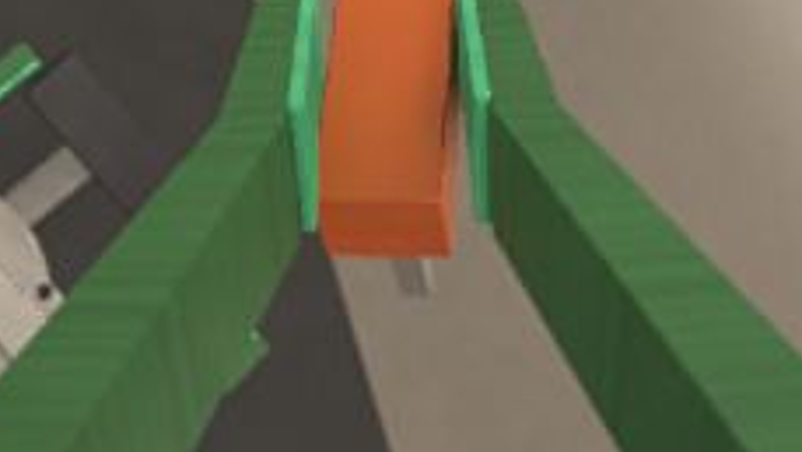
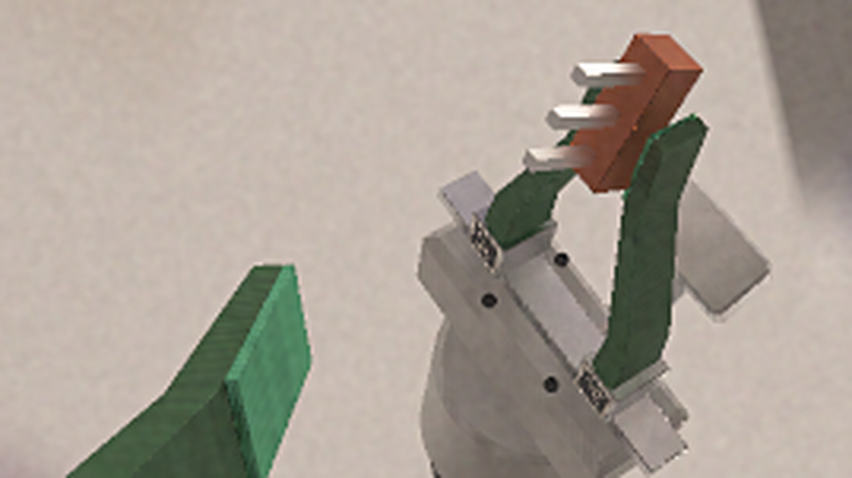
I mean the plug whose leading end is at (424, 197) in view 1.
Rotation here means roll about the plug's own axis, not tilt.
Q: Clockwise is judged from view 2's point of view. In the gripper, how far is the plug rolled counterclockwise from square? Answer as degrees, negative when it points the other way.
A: +6.6

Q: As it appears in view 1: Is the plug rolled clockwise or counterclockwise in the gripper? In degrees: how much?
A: clockwise, 6.6 deg

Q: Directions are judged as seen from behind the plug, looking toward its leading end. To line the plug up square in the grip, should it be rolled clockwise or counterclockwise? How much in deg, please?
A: counterclockwise, 6.6 deg
